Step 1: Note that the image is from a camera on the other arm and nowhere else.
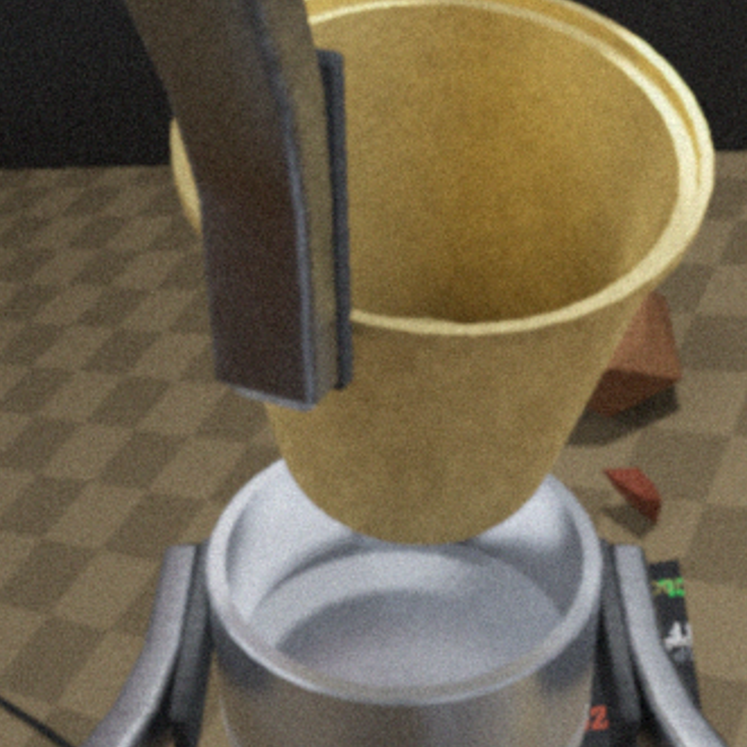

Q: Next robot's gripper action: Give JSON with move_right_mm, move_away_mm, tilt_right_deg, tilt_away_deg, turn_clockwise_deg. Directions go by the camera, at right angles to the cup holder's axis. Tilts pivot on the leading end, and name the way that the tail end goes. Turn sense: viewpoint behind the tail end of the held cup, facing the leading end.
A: {"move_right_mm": -1.6, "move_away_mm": -3.0, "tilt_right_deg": -3, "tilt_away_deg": 17, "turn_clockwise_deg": 0}

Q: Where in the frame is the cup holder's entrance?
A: (404,546)

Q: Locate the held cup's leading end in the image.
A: (416,422)

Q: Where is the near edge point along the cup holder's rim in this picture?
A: (403,686)

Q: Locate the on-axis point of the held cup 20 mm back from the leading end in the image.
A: (426,313)

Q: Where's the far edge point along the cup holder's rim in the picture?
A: (404,437)

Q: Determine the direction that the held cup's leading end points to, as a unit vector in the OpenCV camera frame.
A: [-0.05, 0.68, 0.74]

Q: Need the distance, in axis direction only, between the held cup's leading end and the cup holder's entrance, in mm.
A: 16.9 mm

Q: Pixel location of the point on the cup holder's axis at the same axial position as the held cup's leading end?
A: (403,438)

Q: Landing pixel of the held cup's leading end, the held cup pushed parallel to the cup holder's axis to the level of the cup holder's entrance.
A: (416,530)
